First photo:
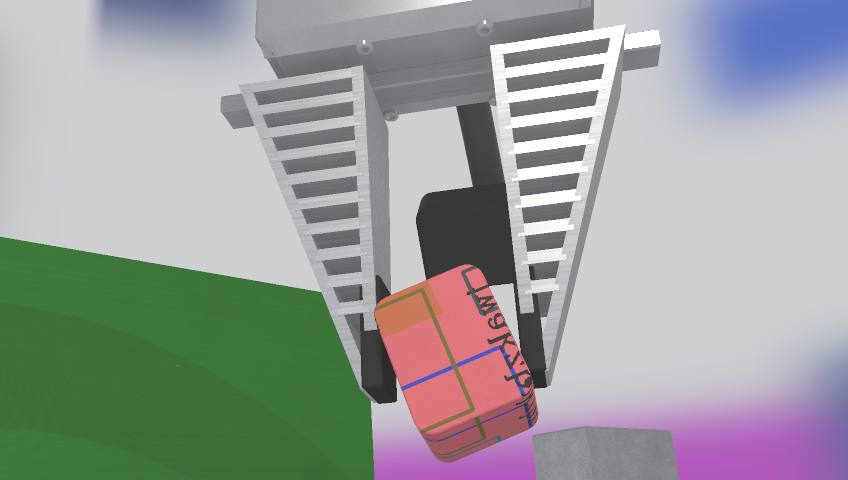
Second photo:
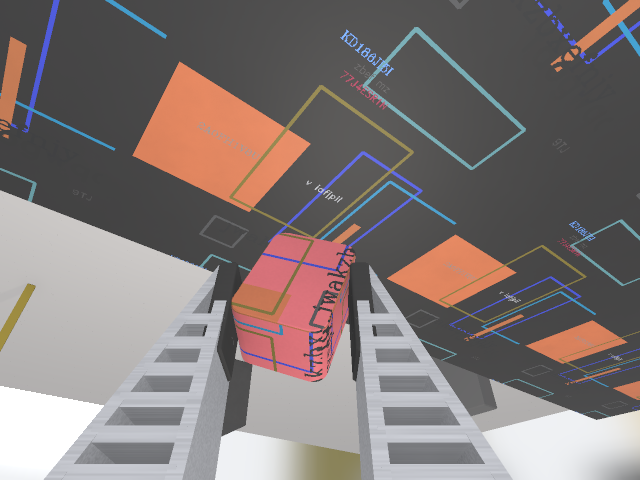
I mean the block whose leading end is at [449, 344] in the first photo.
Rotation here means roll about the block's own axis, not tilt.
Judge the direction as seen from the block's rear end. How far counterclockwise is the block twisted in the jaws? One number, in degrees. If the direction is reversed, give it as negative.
-18
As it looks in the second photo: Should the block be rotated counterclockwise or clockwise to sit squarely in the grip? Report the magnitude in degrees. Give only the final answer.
18 degrees counterclockwise
